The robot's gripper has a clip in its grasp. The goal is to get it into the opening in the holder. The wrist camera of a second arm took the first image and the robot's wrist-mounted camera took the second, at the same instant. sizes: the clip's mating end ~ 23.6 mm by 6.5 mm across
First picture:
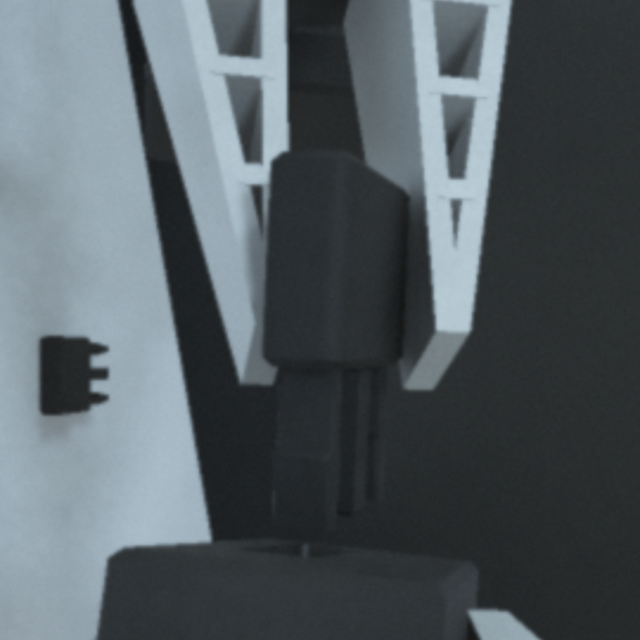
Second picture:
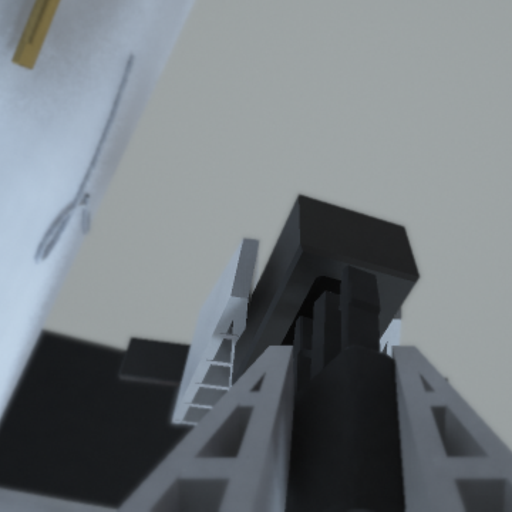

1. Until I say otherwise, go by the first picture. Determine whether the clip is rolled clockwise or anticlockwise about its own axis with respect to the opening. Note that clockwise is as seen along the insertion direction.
Clockwise
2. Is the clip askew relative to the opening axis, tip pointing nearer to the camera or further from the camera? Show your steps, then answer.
If it were straight, the clip would be seen about 90° from end-on
It's seen about 78° from end-on
Its tail end leans 90 - 78 = 12° nearer to the camera, so its tip points further from the camera
Final answer: Further
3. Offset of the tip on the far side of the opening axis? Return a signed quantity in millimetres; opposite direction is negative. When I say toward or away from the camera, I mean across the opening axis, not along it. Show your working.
The first picture: tip at [332, 510], opening at [305, 549]
The second picture: tip at [334, 299], opening at [312, 320]
Let g be the gap along the axis, d the offset away from the first picture's camera, and s the offset to the right in the first picture
s ≈ 2.5 mm
In the first picture it looks 4.7 mm out along the axis: 1.0 g + 0.05 d = 4.7
In the second picture it looks -3.7 mm out along the axis: 0.73 g - 0.67 d + 0.13 s = -3.7
Solving: g = 4.2 mm, d = 10.6 mm
Final answer: 10.6
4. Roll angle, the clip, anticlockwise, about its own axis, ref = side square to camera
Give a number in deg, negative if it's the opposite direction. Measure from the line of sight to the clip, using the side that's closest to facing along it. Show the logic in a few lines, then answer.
Across its tip, its midline runs from [306, 507] to [358, 513]
Square to the camera, that would run from [304, 509] to [359, 512]
So it's rolled about 18° clockwise
Final answer: -18
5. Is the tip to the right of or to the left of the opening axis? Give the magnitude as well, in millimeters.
2.5 mm right
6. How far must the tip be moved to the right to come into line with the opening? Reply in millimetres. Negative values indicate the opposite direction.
-2.5
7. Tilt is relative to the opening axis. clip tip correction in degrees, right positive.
-3
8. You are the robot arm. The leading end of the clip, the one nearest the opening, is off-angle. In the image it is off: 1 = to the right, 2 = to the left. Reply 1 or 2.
1
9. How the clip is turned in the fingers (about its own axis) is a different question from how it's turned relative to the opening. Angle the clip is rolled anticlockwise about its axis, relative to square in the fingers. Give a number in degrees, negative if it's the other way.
-30
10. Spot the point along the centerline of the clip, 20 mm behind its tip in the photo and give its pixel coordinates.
[339, 340]
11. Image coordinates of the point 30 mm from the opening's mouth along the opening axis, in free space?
[332, 274]
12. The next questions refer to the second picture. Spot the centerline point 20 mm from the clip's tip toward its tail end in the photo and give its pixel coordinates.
[332, 399]
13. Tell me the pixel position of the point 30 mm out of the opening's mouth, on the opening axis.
[319, 458]
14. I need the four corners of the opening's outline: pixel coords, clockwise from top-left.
[317, 274], [352, 283], [307, 361], [275, 354]
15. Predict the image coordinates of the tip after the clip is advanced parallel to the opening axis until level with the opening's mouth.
[333, 284]
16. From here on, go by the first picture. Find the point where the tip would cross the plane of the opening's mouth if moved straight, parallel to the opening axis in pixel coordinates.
[328, 547]
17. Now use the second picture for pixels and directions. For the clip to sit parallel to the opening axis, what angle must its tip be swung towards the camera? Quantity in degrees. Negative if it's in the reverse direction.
-10
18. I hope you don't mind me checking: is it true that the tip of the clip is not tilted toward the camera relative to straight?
No
